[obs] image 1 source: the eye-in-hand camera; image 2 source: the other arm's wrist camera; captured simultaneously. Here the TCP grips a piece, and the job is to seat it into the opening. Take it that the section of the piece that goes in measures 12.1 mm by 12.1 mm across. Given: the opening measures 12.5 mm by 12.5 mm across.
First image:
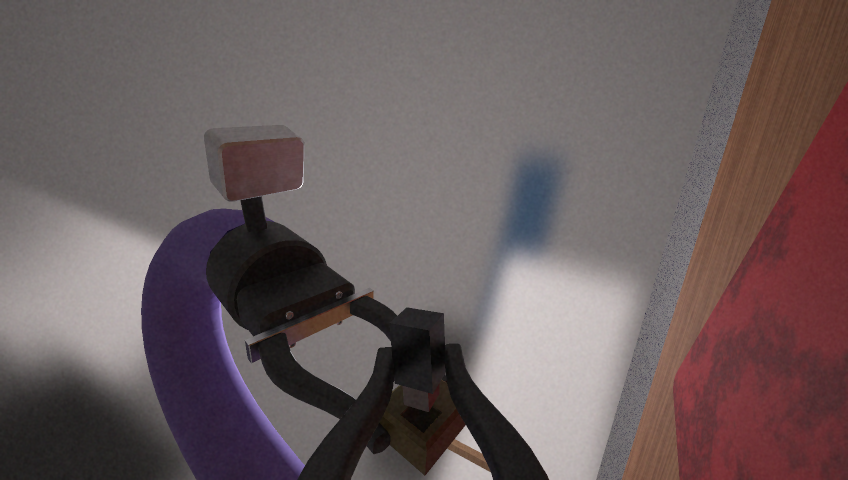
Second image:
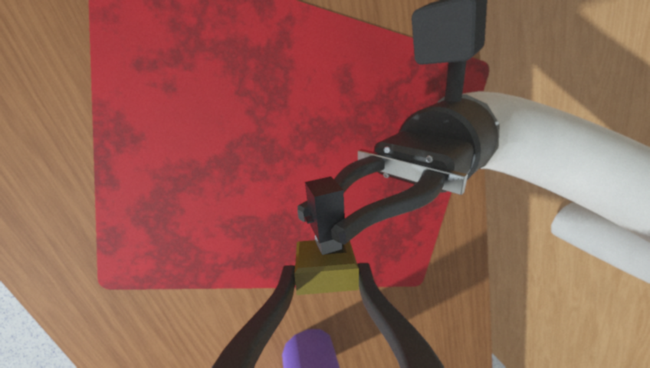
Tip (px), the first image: (422, 399)
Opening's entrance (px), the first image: (421, 413)
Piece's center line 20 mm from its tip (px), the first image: (419, 360)
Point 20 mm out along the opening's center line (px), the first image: (423, 378)
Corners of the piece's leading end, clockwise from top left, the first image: (416, 388), (438, 394), (428, 412), (404, 405)
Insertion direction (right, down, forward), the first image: [-0.04, 0.93, 0.37]
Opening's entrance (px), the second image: (334, 247)
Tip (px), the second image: (328, 245)
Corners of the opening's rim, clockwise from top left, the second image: (323, 242), (343, 241), (346, 252), (324, 253)
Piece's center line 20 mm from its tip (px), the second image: (326, 217)
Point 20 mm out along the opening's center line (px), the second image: (333, 217)
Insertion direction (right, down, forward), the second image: [0.04, 0.95, 0.30]
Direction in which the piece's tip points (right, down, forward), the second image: [0.07, 0.89, 0.45]
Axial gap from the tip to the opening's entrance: 3 mm
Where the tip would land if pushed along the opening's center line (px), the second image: (328, 250)
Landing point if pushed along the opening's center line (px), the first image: (421, 404)

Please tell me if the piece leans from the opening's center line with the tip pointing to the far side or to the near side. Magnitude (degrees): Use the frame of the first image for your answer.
8° to the near side

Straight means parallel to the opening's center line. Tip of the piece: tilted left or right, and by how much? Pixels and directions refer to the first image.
Right by 6°

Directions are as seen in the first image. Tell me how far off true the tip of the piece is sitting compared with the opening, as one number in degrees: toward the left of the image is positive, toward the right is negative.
-6°

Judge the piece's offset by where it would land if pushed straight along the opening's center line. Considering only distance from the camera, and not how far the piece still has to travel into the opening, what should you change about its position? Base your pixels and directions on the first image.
Move it closer to the camera

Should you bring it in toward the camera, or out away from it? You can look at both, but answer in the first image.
In toward the camera

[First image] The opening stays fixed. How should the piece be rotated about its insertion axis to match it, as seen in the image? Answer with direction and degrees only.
clockwise 15 degrees

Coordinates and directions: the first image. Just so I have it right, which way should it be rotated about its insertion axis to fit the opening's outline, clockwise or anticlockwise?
Clockwise

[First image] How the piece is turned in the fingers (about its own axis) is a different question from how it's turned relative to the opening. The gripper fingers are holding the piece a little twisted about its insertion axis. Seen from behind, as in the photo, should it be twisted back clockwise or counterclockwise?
Counterclockwise

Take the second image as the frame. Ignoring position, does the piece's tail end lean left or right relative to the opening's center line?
Left
